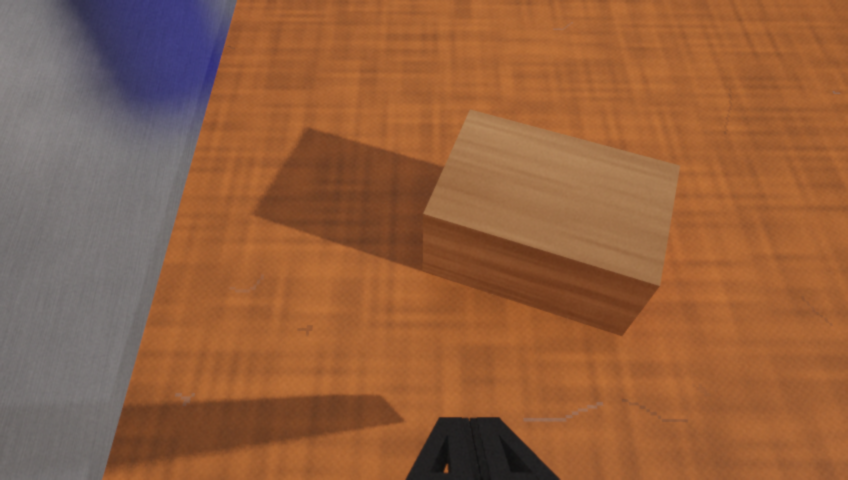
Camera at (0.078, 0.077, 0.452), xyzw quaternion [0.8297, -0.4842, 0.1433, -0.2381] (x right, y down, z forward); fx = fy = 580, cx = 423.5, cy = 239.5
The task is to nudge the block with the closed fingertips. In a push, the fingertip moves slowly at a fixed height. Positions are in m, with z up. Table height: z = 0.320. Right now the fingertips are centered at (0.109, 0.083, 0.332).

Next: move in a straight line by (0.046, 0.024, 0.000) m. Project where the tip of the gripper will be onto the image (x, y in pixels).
(465, 219)

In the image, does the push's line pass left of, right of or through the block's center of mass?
Left of it

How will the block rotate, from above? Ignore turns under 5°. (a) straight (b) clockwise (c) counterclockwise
b

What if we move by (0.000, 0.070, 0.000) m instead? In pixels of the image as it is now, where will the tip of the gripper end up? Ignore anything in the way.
(202, 279)

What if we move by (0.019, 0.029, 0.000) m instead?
(393, 294)

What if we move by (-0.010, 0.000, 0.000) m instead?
(446, 473)
